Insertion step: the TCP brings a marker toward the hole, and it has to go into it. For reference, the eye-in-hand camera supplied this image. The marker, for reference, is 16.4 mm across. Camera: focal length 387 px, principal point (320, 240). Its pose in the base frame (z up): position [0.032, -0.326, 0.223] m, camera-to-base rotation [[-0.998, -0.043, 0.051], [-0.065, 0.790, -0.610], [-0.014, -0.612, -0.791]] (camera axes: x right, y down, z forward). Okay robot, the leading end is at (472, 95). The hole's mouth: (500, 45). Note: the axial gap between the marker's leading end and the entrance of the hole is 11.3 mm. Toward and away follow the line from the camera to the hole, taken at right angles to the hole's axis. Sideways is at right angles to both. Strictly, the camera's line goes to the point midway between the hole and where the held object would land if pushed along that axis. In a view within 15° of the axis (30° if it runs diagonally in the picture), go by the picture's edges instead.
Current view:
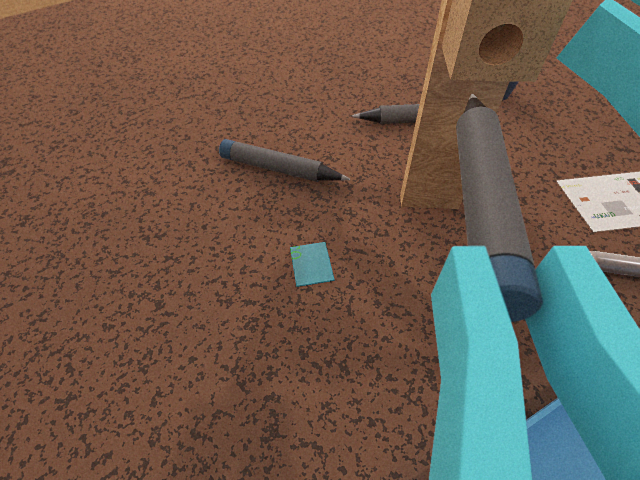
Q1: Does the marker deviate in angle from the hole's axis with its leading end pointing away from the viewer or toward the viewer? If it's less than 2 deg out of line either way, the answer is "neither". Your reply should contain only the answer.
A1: Away

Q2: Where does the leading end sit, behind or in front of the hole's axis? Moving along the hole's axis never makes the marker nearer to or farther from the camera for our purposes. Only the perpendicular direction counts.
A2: Behind

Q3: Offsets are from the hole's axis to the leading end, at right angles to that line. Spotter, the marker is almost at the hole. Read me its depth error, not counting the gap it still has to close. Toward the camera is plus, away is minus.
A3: -9.4 mm

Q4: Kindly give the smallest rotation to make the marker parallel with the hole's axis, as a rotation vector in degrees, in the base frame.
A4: [-5, 0, 7]

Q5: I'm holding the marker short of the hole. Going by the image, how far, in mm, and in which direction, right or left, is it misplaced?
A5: 17.3 mm, left

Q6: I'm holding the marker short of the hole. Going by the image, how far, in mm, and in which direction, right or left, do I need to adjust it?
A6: 17.3 mm, right

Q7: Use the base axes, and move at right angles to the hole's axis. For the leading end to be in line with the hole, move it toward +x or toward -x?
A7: -x

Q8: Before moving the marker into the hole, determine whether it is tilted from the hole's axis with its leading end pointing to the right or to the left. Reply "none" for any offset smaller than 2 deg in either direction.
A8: Right

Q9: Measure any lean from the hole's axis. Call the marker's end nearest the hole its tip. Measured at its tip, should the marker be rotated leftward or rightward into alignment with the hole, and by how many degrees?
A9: Leftward, 3°

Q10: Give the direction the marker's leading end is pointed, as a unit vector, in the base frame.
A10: [-0.11, -0.99, -0.08]
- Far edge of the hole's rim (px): (506, 62)
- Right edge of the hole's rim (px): (522, 33)
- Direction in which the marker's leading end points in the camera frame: [0.18, -0.73, 0.66]
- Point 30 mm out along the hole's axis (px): (517, 82)
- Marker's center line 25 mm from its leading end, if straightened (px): (482, 129)
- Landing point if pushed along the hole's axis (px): (468, 82)
